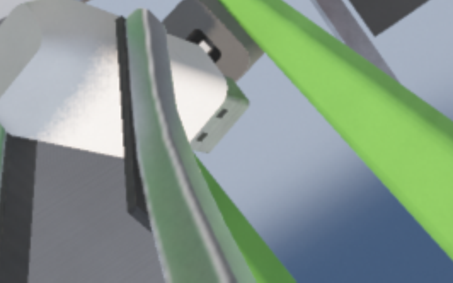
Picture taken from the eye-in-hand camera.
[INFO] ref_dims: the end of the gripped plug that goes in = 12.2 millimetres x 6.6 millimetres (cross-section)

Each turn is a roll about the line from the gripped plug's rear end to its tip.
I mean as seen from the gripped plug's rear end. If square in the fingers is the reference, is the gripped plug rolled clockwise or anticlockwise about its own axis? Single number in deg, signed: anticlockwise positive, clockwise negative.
13
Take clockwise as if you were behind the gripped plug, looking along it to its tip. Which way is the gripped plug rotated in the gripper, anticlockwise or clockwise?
Anticlockwise
